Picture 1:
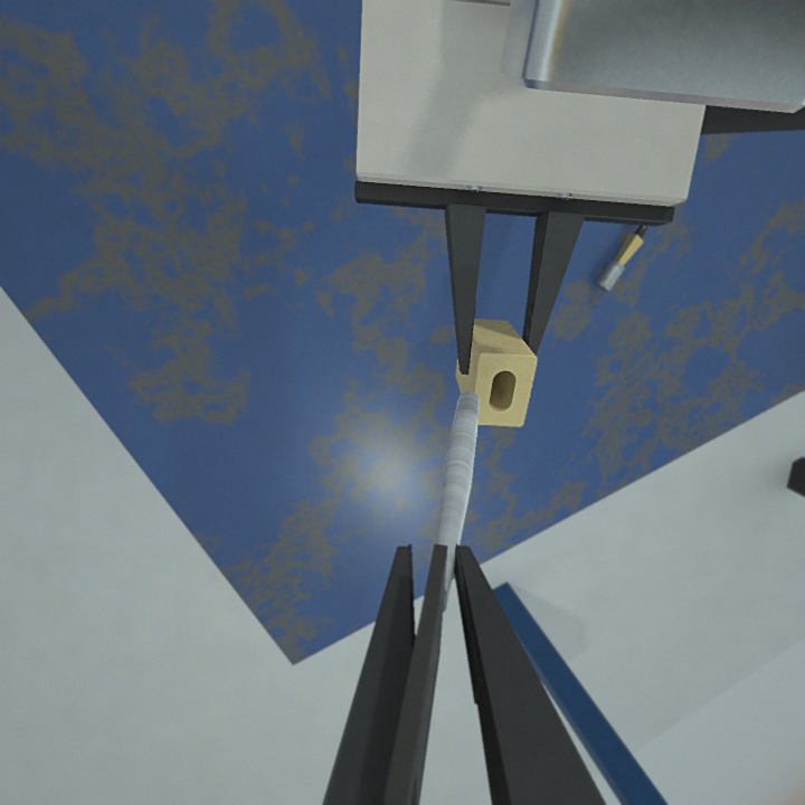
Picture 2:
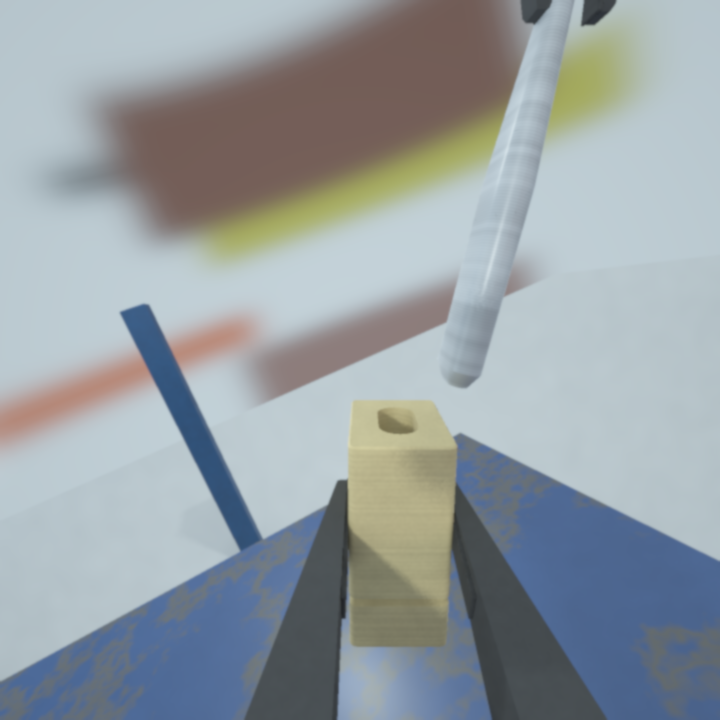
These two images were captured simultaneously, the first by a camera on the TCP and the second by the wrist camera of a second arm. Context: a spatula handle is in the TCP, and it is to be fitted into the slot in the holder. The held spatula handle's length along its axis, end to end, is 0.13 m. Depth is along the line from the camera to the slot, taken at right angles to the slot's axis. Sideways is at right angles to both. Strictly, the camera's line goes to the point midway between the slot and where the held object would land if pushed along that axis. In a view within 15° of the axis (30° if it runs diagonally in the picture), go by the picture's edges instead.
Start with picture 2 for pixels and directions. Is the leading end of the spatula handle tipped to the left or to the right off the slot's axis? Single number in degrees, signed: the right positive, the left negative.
-12
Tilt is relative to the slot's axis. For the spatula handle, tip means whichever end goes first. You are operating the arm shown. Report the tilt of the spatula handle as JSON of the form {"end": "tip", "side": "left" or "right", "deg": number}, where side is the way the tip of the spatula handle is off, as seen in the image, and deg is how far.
{"end": "tip", "side": "left", "deg": 12}
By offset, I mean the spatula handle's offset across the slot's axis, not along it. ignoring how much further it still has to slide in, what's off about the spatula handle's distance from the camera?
it's too far
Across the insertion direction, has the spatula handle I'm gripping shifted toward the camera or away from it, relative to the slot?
It has shifted away from the camera.
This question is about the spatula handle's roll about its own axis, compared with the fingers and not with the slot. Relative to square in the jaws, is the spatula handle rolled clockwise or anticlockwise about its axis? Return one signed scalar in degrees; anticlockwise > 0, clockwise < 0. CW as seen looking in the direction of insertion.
0
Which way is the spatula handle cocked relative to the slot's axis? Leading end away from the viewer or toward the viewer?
Toward
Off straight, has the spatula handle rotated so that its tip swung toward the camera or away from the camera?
Toward the camera
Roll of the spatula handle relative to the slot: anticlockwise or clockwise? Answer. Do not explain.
Anticlockwise
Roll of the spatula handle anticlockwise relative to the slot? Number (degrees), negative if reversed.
3
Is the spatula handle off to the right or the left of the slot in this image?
The right
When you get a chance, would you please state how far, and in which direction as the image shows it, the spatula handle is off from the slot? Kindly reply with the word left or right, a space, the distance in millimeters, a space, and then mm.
right 13.2 mm
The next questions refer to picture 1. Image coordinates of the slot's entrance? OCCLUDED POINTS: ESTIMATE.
(502,391)
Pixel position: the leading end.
(468,406)
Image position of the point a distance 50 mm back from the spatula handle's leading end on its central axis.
(456,483)
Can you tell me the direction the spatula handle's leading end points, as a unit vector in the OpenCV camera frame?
[0.19, -0.42, 0.89]
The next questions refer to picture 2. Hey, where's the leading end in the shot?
(454,382)
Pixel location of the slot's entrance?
(397,419)
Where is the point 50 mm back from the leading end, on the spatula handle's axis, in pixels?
(513,163)
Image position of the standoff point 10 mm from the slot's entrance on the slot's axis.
(397,379)
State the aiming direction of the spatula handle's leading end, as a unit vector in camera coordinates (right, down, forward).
[-0.21, 0.96, 0.21]
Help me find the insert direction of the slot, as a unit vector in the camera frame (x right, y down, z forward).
[0.00, 0.98, 0.22]
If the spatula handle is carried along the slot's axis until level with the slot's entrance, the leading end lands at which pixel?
(452,414)
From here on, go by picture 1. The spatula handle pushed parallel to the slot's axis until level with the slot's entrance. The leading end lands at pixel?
(466,397)
